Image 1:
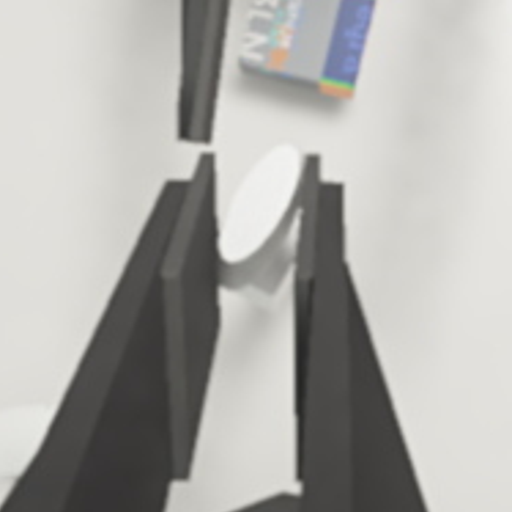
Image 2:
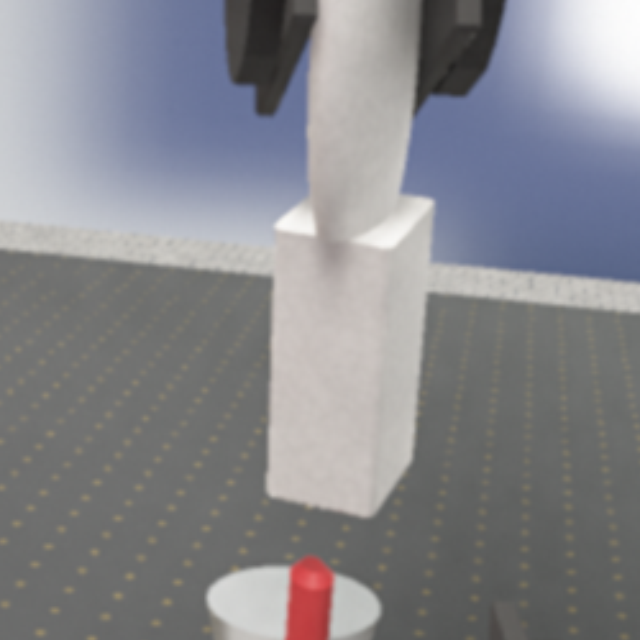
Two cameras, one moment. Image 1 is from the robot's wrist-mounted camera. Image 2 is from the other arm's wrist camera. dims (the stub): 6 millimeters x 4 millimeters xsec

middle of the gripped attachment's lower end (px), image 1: [264, 262]
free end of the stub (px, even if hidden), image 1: [281, 257]
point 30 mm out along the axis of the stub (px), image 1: [268, 262]
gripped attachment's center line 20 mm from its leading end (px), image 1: [262, 241]
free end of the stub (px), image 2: [312, 564]
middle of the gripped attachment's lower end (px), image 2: [340, 478]
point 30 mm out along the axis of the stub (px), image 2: [340, 223]
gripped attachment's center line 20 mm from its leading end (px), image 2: [353, 259]
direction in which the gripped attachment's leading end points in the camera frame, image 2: [-0.03, 0.82, 0.58]
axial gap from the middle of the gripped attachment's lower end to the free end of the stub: 0.8 cm
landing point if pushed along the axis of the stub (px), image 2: [333, 562]
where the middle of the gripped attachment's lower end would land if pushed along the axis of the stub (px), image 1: [267, 260]

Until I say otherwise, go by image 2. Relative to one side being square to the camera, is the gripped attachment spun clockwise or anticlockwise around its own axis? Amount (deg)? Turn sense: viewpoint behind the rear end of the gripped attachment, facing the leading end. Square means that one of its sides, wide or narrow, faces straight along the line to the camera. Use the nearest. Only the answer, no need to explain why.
18° clockwise

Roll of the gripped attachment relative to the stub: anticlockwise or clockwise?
clockwise

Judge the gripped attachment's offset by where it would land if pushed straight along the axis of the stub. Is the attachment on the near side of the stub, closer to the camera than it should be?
No

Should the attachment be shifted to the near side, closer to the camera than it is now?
Yes

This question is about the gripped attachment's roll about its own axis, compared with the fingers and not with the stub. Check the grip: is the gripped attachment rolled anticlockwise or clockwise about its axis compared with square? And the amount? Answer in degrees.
28° clockwise

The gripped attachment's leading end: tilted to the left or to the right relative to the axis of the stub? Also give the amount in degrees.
1° right

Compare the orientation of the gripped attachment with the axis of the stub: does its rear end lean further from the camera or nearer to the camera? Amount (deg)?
9° nearer

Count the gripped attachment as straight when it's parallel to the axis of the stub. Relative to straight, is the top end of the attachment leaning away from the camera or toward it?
It leans 9 degrees toward the camera.
